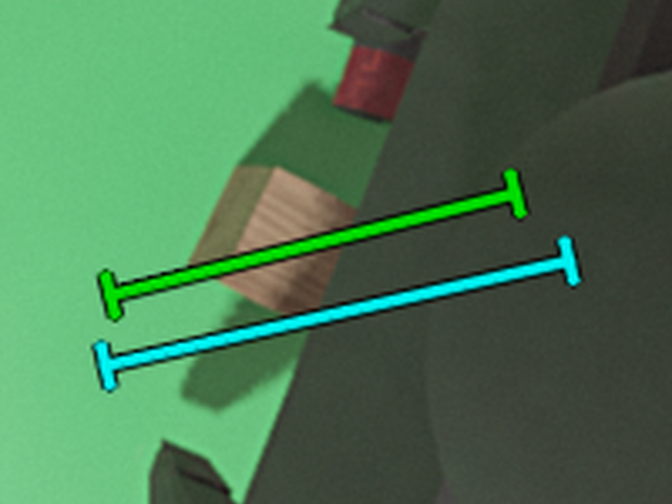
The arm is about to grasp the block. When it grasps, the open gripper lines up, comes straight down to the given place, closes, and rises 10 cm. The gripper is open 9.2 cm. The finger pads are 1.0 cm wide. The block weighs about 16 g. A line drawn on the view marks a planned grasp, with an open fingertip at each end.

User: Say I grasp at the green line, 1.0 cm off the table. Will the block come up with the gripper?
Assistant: Yes
